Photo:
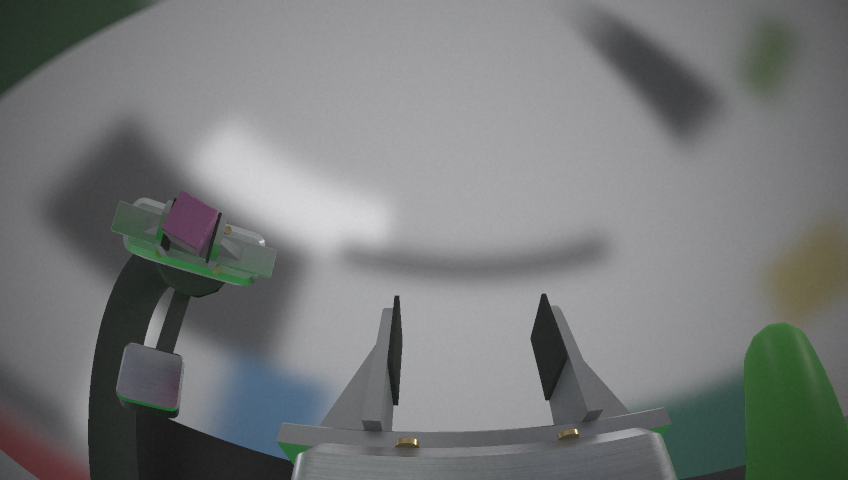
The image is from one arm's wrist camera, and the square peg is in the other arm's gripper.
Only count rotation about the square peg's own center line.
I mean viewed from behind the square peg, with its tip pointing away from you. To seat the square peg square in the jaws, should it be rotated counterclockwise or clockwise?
Clockwise
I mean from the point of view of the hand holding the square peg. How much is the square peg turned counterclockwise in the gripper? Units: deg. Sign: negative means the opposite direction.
12
